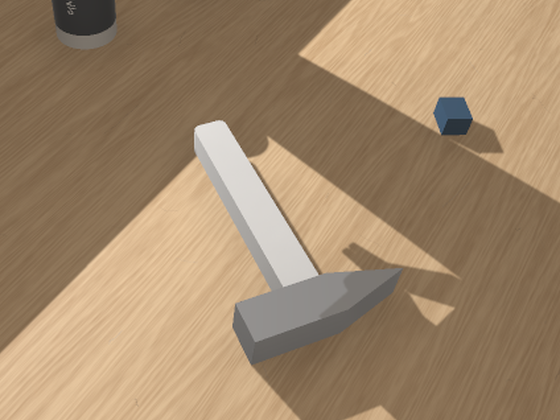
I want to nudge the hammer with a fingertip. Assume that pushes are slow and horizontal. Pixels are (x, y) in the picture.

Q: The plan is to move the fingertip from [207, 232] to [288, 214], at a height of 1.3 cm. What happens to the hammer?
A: It slides, and turns clockwise by about 30° (seen from above).
